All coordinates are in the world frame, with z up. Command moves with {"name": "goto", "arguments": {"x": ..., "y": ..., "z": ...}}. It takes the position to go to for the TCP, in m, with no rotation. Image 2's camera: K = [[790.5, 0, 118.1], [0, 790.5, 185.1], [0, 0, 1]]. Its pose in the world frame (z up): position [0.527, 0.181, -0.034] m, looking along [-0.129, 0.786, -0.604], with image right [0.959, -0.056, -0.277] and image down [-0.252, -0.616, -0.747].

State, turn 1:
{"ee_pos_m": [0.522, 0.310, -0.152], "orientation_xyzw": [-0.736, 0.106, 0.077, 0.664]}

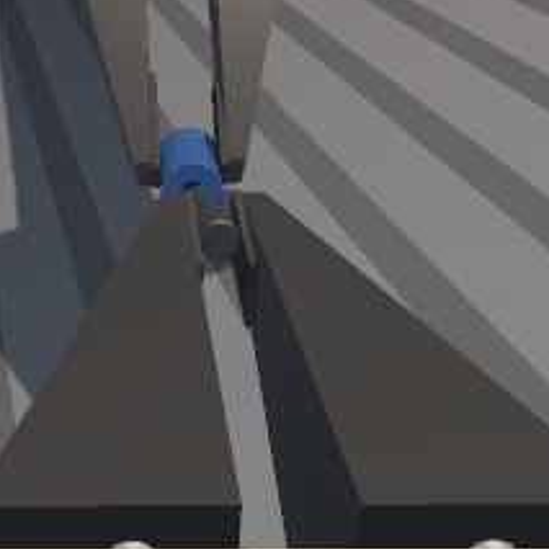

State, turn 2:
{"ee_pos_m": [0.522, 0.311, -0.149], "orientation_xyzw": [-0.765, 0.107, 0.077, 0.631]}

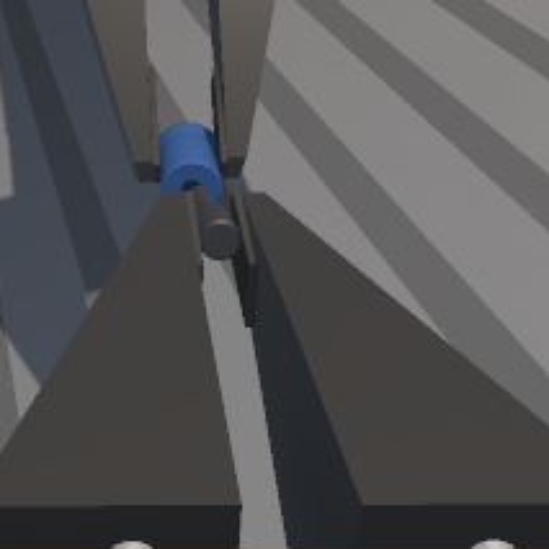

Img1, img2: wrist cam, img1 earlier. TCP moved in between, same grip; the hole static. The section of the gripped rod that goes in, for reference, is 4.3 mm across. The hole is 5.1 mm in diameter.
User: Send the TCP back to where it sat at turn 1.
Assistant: {"name": "goto", "arguments": {"x": 0.522, "y": 0.310, "z": -0.152}}
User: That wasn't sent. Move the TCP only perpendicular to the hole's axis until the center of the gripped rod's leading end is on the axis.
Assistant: {"name": "goto", "arguments": {"x": 0.520, "y": 0.311, "z": -0.149}}
